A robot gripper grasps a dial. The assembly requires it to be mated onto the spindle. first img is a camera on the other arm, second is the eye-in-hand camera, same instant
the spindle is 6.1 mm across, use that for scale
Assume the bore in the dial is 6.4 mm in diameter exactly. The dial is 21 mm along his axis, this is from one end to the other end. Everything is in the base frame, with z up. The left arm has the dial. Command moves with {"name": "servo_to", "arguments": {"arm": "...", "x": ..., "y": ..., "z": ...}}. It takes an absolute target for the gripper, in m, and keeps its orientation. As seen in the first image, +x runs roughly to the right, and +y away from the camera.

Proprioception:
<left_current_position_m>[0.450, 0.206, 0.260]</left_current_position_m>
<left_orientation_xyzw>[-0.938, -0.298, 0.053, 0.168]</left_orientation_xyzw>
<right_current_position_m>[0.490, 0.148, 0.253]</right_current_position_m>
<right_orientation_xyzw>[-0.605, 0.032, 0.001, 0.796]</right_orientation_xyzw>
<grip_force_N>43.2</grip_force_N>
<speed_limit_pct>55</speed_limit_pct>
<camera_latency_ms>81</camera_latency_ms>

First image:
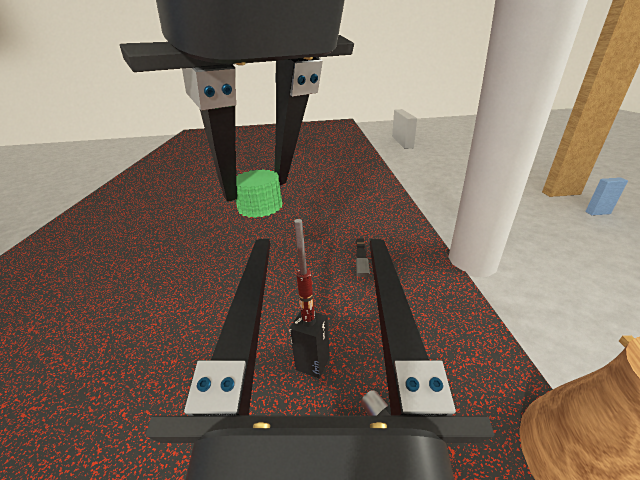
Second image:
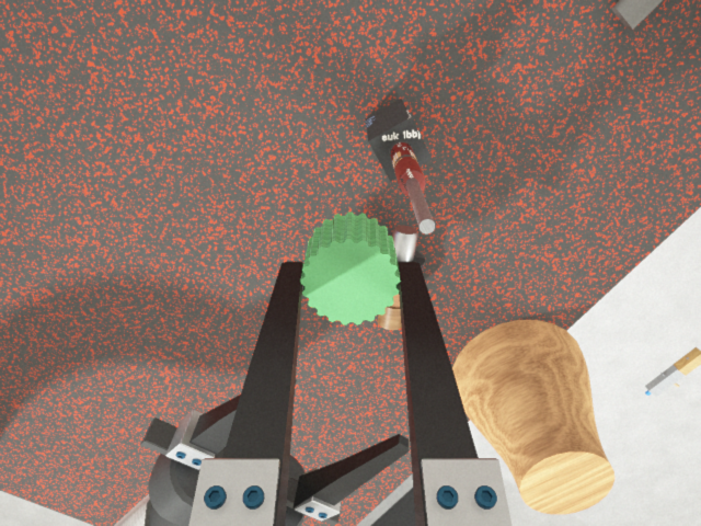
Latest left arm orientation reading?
[-0.938, -0.298, 0.053, 0.168]

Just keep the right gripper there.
{"name": "servo_to", "arguments": {"arm": "right", "x": 0.490, "y": 0.148, "z": 0.253}}
